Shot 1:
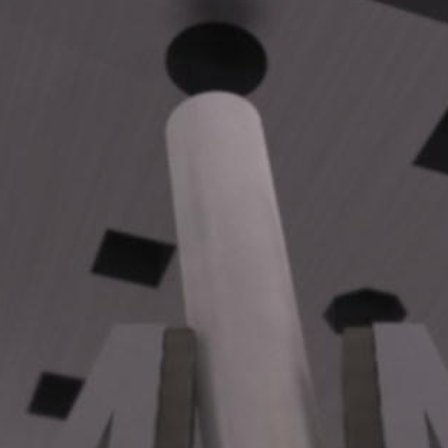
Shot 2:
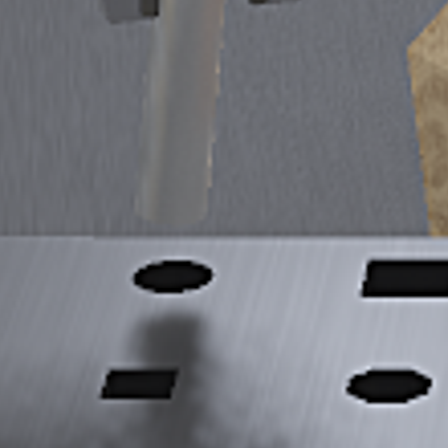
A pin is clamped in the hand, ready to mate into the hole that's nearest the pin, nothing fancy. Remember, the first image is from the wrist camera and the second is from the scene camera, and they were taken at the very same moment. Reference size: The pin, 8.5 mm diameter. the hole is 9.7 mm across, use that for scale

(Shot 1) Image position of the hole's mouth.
[216, 63]
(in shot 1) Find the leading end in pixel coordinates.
[213, 129]
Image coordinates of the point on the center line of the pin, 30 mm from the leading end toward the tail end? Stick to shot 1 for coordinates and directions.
[255, 399]
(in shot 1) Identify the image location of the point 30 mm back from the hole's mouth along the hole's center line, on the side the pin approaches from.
[204, 310]
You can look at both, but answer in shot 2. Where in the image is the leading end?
[170, 212]
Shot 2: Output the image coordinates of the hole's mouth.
[172, 276]
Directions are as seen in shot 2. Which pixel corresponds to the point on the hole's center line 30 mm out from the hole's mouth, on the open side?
[160, 41]
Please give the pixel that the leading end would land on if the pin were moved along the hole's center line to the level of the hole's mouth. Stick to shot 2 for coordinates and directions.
[173, 278]
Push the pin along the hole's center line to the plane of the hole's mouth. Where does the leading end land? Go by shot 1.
[216, 68]
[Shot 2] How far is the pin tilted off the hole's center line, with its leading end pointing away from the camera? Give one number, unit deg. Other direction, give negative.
-2
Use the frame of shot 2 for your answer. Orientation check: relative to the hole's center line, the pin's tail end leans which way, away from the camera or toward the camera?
Away
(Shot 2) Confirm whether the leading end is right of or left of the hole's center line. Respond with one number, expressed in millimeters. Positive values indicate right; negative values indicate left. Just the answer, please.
+0.1
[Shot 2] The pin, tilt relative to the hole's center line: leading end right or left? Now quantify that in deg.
Left, 7°
